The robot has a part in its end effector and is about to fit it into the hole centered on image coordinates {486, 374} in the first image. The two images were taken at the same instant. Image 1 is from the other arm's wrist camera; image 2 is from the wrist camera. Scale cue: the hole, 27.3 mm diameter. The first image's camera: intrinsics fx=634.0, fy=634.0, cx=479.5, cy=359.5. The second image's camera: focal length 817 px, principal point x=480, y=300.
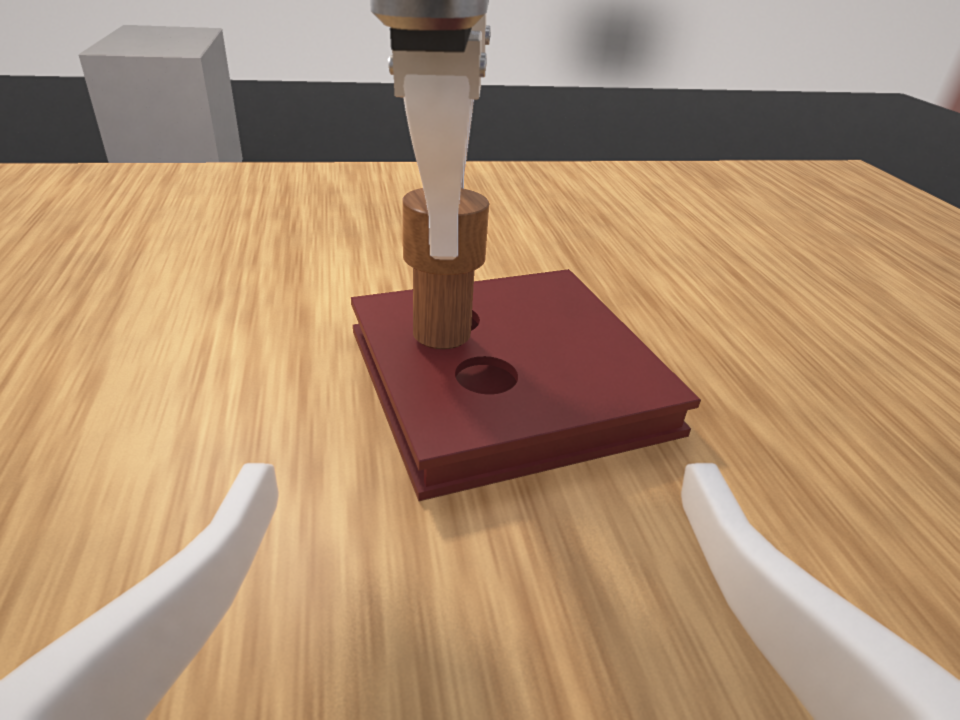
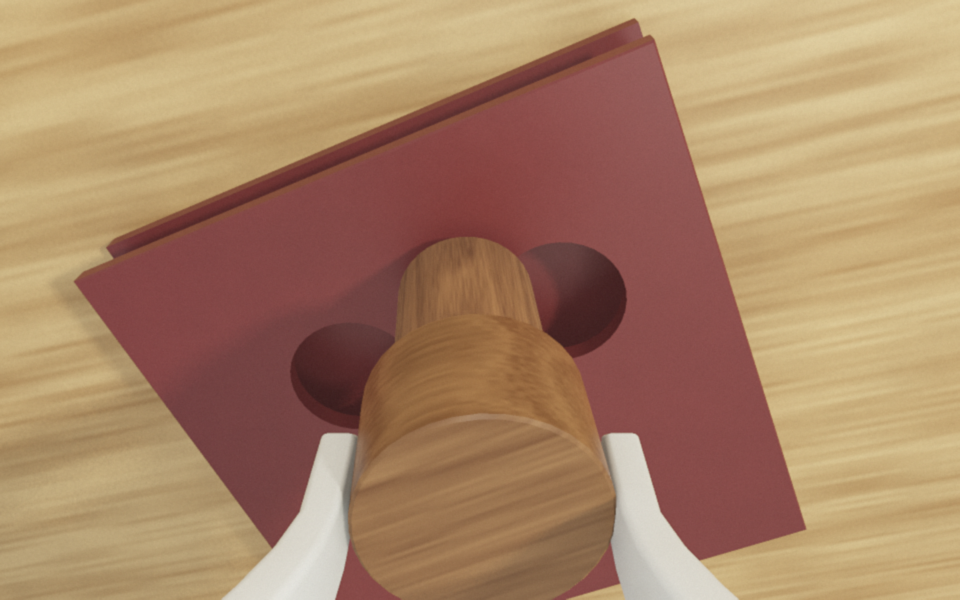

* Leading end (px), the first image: x=441, y=336
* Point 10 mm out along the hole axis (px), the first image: x=488, y=355
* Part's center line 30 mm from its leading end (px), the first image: x=443, y=276
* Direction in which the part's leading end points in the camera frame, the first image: [-0.06, 0.84, 0.54]
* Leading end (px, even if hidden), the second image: x=465, y=294
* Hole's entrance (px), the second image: x=354, y=377
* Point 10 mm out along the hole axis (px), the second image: x=347, y=405
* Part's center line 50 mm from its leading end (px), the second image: x=478, y=456
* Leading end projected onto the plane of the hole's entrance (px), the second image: x=465, y=288
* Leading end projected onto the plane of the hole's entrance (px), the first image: x=441, y=340
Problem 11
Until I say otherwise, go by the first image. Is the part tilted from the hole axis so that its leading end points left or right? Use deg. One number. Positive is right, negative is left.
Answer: 0
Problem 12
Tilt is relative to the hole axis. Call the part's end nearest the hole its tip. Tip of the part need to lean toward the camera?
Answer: No
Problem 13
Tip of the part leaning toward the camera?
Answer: Yes
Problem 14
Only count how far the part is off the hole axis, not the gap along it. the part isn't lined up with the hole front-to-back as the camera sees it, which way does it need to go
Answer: forward, toward the camera
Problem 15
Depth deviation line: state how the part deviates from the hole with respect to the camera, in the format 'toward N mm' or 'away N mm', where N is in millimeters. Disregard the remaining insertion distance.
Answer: away 24 mm
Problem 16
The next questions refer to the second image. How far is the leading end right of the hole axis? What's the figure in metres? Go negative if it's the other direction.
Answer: 0.020
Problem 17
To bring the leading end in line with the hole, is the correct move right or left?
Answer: Left
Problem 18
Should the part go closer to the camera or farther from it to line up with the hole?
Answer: Farther
